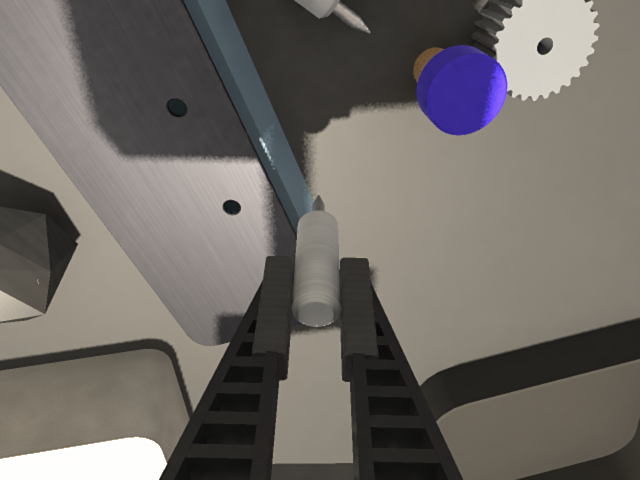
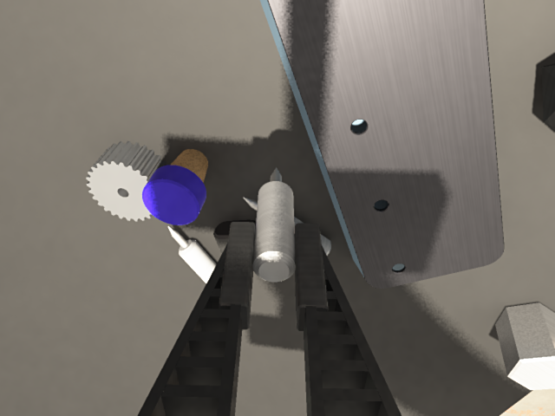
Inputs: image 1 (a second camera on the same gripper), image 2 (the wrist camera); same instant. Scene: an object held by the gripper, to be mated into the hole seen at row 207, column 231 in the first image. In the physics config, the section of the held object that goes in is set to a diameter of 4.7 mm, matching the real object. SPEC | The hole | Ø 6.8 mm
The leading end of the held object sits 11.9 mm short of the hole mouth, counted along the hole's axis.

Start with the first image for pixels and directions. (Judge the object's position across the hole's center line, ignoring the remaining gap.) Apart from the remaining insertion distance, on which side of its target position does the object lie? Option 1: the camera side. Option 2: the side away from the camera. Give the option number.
1
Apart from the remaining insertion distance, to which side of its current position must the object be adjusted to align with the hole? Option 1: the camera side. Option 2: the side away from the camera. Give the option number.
2
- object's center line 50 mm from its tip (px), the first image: [316, 289]
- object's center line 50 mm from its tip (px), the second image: [274, 249]
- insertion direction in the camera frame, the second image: [0.02, -0.59, 0.80]
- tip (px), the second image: [276, 168]
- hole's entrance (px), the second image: [359, 127]
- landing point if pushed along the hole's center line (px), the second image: [276, 154]
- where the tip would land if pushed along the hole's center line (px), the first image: [318, 179]
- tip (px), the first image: [318, 195]
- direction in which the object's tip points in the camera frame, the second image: [0.02, -0.59, 0.80]
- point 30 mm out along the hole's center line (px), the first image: [219, 254]
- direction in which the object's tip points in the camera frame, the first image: [0.02, -0.59, 0.80]
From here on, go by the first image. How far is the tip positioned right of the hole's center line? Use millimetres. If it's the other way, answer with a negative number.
32.1
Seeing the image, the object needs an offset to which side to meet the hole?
The left
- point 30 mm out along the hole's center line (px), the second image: [370, 164]
